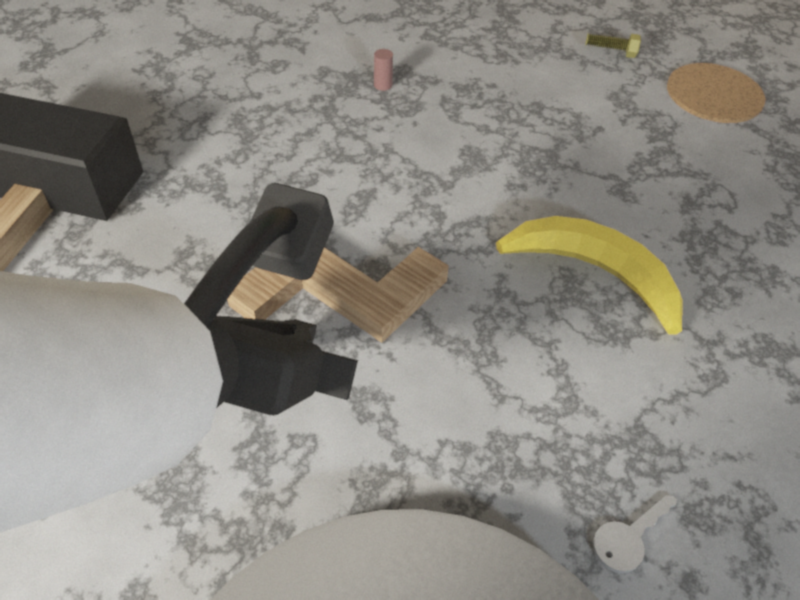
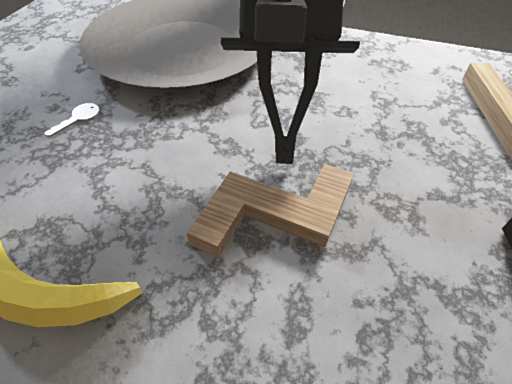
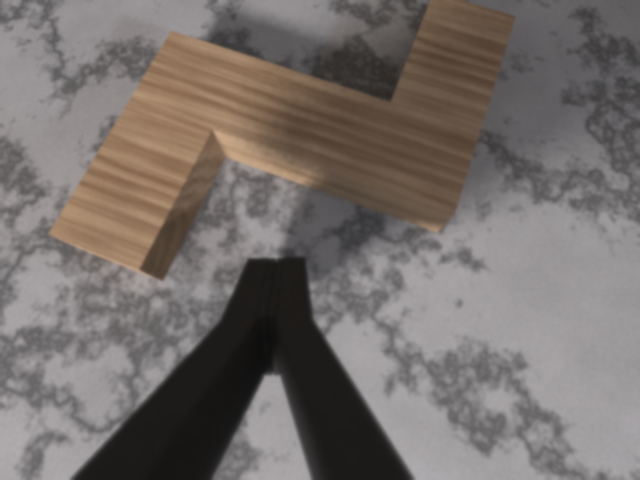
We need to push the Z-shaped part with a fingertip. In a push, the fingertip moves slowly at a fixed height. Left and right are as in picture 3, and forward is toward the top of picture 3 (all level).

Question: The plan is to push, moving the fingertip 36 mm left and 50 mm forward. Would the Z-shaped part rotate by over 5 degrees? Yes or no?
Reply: Yes

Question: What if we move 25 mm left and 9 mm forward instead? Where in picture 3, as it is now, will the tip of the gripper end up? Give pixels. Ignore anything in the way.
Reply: (188, 251)

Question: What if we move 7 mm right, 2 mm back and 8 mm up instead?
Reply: (302, 287)
